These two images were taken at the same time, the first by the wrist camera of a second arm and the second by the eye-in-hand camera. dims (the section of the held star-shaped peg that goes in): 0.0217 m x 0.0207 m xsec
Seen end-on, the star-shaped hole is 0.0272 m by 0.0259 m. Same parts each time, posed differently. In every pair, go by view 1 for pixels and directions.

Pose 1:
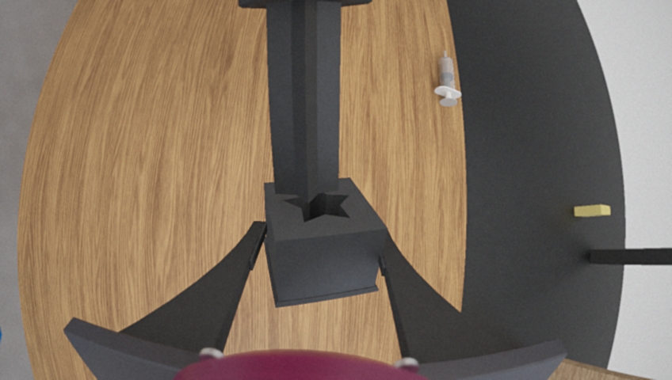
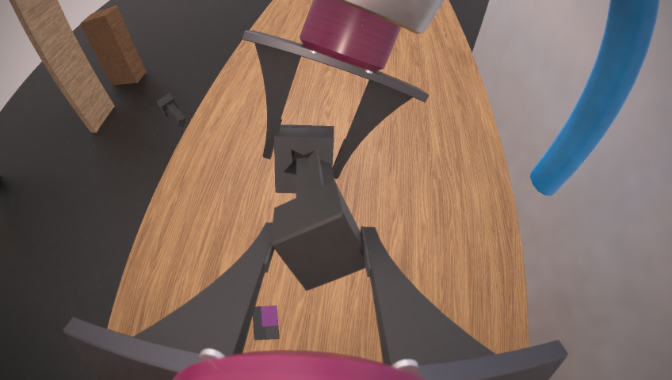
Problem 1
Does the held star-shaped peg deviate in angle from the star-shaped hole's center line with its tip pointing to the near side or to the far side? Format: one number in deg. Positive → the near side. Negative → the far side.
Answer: 2

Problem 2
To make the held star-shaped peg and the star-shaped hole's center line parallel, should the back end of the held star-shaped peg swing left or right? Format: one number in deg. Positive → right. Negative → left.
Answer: 4

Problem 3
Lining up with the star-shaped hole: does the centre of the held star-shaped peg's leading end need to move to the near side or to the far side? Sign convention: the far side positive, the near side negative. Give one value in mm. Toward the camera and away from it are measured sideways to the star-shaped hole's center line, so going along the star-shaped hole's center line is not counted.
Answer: 5
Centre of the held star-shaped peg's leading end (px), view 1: (306, 187)

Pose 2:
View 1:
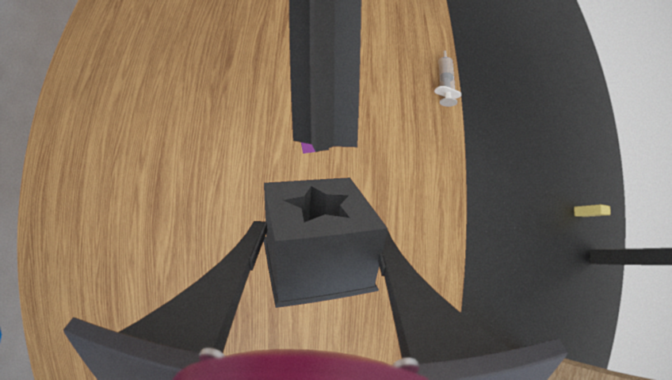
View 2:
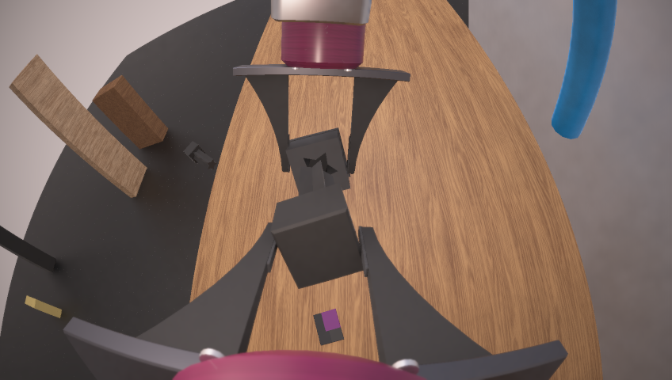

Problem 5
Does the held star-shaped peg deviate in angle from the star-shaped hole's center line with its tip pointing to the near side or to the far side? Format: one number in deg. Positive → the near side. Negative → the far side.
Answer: 0

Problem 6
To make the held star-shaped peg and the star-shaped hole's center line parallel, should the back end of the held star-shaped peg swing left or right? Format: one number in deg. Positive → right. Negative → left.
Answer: 4

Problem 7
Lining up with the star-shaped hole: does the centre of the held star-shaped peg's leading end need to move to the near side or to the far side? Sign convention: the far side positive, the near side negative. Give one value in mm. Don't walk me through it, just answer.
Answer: 4
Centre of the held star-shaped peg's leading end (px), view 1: (327, 140)

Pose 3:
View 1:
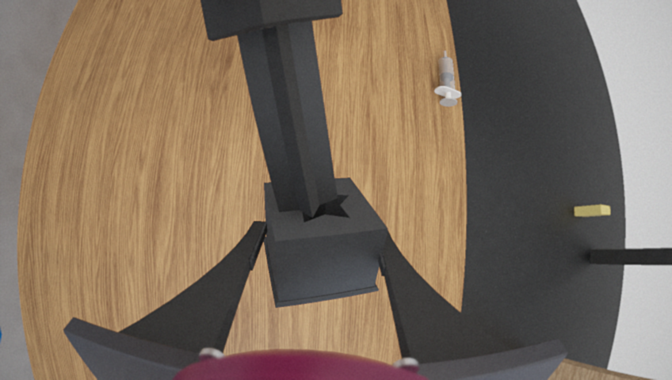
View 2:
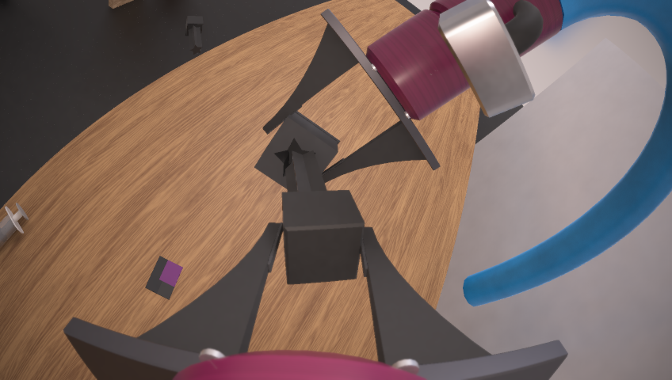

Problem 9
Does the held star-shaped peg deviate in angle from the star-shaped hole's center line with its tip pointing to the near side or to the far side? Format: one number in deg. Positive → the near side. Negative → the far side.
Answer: -4

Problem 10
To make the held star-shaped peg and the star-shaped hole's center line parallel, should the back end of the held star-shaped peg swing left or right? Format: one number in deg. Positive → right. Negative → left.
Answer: 12

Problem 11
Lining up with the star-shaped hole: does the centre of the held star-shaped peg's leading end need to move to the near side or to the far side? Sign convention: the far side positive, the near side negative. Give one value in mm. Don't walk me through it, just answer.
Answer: 2
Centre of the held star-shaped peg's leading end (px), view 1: (307, 200)

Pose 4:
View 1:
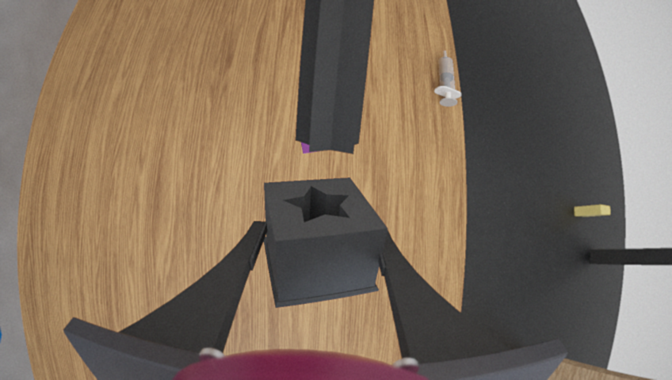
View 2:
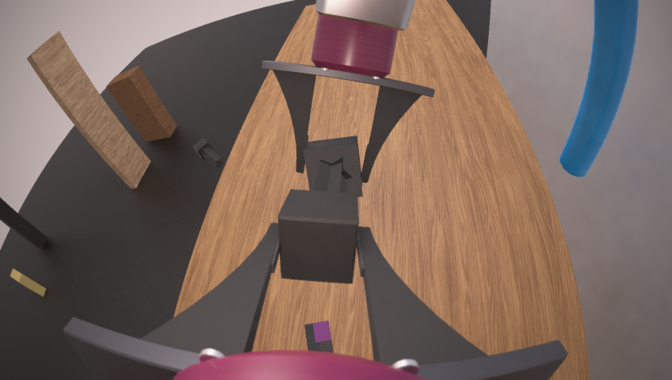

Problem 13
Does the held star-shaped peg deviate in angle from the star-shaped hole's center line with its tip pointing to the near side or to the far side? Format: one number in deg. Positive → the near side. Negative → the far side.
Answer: 4

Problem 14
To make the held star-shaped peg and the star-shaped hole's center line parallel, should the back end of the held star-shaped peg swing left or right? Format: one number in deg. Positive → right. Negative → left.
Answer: 0

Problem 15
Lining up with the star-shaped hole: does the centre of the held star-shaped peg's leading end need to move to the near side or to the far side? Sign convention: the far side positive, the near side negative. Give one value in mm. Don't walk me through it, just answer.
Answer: 5
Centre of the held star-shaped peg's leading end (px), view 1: (328, 144)

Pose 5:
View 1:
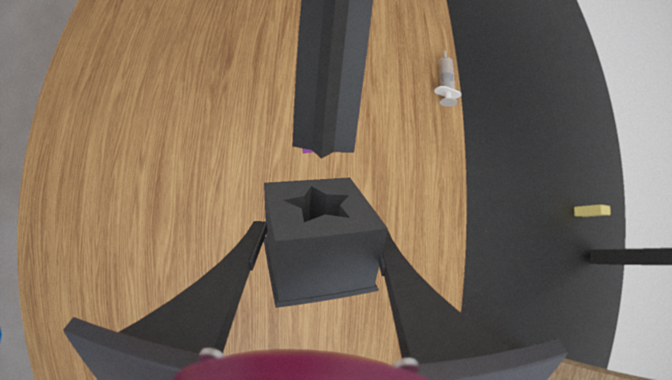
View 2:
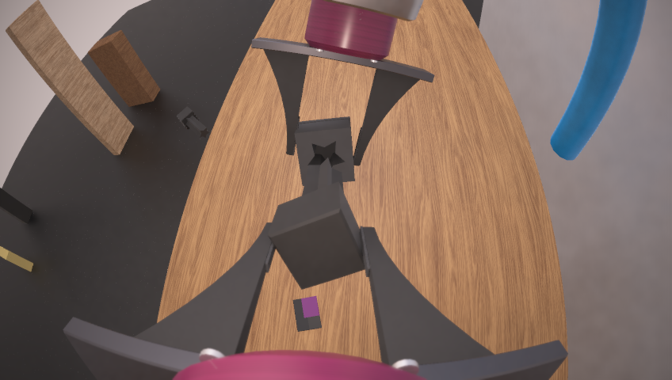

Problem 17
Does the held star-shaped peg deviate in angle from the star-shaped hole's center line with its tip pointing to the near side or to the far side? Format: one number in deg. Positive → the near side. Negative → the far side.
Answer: -2

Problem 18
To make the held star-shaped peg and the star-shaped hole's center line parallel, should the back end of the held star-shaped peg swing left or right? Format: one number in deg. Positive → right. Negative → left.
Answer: -1

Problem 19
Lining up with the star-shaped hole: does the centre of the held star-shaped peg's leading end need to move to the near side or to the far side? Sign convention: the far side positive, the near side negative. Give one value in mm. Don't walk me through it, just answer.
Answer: -3
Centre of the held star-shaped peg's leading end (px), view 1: (323, 145)

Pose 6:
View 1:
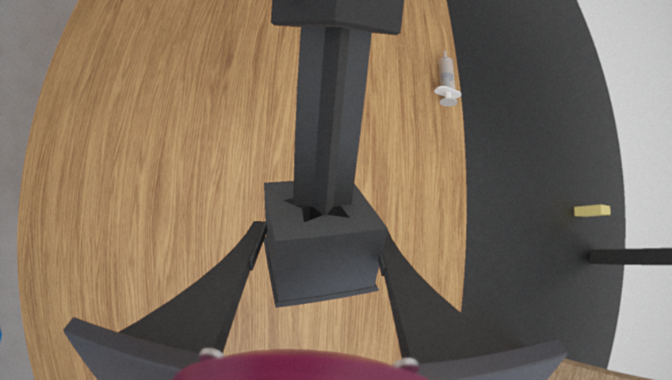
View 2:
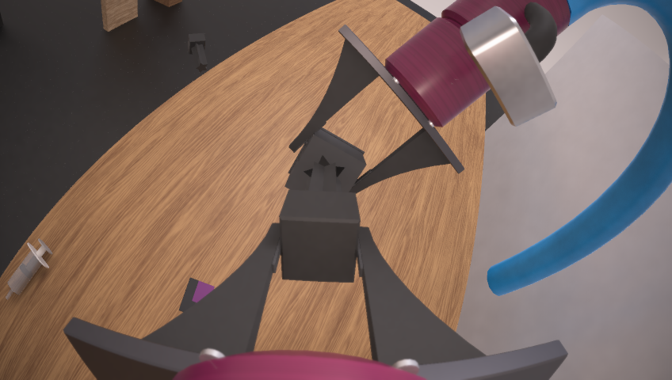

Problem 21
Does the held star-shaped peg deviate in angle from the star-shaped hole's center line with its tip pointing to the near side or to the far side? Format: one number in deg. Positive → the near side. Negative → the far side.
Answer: 0

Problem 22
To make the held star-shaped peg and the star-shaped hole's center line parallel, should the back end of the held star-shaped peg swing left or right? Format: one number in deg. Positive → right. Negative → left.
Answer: 0

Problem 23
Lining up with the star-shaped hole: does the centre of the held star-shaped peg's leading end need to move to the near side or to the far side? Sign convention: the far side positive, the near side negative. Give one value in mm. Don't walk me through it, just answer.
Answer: 0
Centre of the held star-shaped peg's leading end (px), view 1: (321, 199)
